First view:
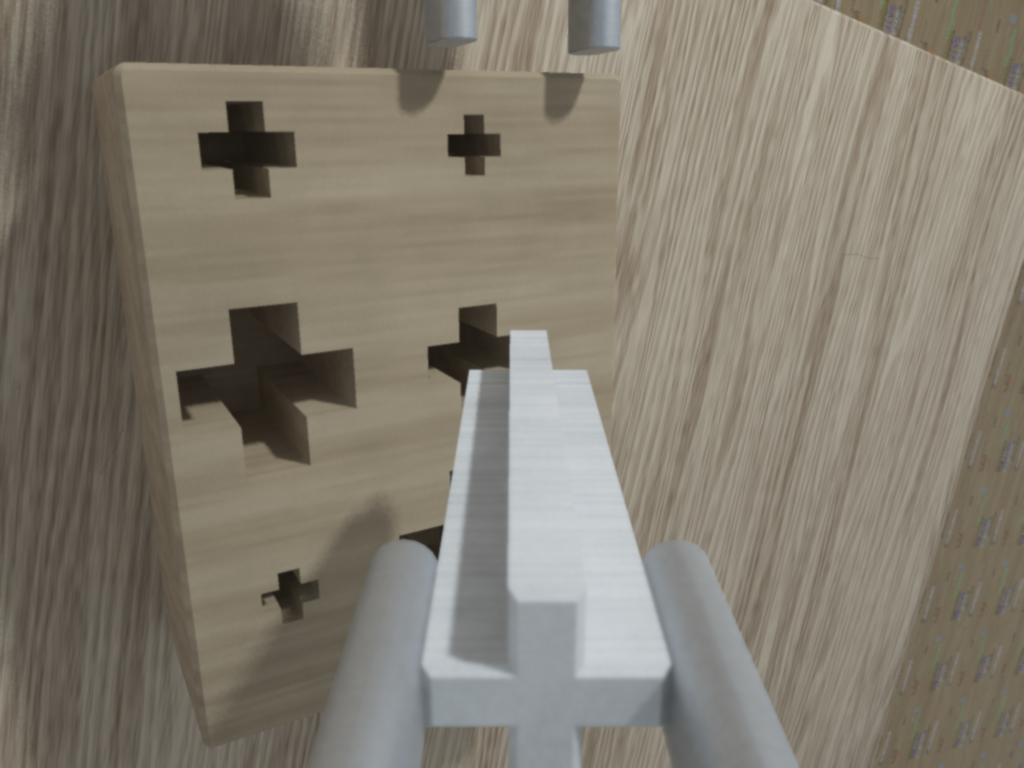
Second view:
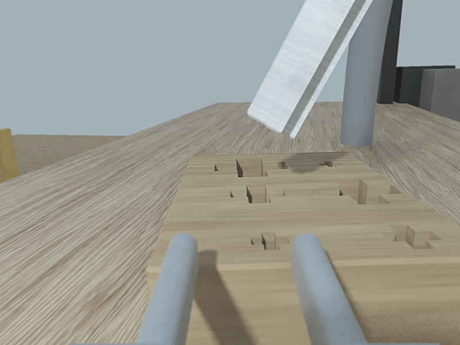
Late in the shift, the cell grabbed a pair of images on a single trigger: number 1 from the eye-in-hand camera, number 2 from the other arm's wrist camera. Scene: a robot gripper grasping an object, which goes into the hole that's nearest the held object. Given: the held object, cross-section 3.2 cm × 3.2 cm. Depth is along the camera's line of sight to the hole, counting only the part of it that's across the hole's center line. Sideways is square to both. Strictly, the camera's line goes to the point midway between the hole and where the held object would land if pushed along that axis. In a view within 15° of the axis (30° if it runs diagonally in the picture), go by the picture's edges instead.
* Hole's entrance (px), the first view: (478, 359)
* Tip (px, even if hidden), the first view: (527, 385)
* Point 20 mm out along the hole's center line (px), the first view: (508, 374)
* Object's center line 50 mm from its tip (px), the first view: (531, 454)
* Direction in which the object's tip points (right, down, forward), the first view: [0.00, -0.30, 0.95]
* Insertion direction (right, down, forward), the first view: [-0.48, -0.25, 0.84]
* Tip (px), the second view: (269, 126)
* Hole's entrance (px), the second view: (257, 193)
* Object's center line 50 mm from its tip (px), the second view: (310, 50)
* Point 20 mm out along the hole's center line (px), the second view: (257, 163)
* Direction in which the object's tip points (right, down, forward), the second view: [-0.46, 0.86, 0.22]
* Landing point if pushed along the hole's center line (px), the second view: (269, 194)
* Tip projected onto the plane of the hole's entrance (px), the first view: (458, 350)
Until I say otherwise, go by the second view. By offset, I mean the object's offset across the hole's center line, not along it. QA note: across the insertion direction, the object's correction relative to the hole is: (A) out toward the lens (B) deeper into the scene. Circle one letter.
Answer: B
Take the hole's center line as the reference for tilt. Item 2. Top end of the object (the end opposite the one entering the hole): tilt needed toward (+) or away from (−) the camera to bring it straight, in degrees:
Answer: 4°
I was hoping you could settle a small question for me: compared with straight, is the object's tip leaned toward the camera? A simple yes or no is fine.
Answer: Yes
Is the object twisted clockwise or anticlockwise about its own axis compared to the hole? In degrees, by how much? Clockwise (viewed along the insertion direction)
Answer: 0 deg
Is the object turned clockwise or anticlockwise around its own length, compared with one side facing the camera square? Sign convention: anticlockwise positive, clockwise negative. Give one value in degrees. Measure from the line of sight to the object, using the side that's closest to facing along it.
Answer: 10
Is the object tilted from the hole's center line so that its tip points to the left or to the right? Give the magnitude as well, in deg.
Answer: Left, 29 deg
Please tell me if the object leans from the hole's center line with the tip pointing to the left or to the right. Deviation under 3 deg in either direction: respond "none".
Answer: Left
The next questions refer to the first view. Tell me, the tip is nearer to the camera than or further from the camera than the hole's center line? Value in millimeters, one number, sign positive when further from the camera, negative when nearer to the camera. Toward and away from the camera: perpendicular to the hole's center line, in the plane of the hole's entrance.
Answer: -8.3
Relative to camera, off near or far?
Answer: Near
